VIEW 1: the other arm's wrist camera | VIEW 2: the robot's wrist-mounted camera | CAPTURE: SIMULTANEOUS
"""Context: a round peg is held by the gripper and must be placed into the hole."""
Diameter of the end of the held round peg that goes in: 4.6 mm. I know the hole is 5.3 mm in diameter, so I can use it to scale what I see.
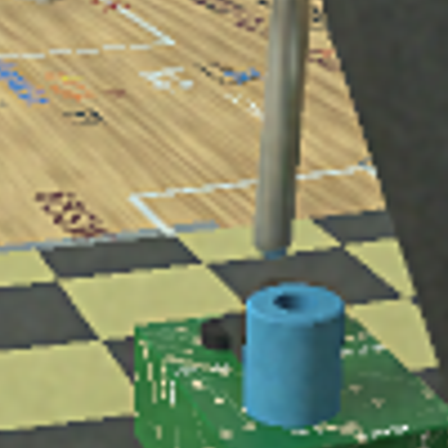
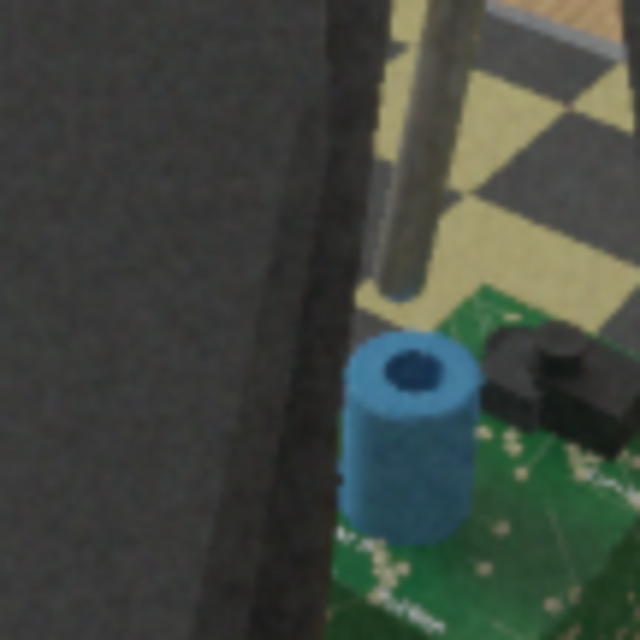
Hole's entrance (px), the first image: (295, 301)
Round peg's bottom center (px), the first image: (270, 256)
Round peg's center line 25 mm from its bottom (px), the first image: (288, 37)
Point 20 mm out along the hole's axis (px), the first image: (300, 134)
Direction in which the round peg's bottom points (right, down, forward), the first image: [-0.06, 1.00, 0.07]
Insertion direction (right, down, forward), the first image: [0.01, 0.99, 0.16]
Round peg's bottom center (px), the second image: (395, 297)
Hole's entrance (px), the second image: (415, 371)
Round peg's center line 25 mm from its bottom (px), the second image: (449, 37)
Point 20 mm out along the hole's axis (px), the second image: (430, 167)
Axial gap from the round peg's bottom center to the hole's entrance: 6 mm
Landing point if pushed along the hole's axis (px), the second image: (391, 352)
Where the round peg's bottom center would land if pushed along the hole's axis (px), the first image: (269, 302)
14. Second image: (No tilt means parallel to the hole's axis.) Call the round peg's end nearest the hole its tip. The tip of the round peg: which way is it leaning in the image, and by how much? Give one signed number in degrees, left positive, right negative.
6.5°
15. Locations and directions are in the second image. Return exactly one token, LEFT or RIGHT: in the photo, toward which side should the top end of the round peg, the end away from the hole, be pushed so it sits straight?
LEFT
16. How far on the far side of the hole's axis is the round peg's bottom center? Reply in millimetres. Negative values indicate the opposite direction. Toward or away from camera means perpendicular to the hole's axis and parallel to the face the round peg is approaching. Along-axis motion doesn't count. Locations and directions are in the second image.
2
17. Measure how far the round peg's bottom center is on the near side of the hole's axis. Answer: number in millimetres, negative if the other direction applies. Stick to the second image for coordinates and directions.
-2
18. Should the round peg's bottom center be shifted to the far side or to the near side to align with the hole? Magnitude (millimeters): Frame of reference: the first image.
0 mm
